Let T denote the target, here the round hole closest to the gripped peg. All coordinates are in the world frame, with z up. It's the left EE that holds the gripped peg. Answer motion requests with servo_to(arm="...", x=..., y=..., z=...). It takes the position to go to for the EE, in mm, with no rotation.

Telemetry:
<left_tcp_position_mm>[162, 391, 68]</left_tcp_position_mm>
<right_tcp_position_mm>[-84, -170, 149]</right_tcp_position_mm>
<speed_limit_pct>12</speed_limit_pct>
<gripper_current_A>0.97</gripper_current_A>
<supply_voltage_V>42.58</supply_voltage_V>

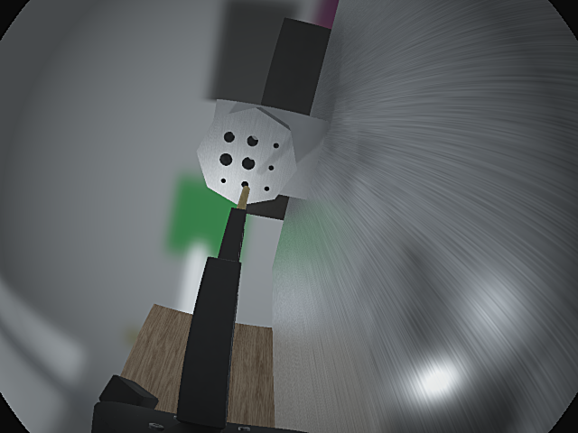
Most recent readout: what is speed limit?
12%
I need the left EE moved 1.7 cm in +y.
servo_to(arm="left", x=162, y=408, z=68)
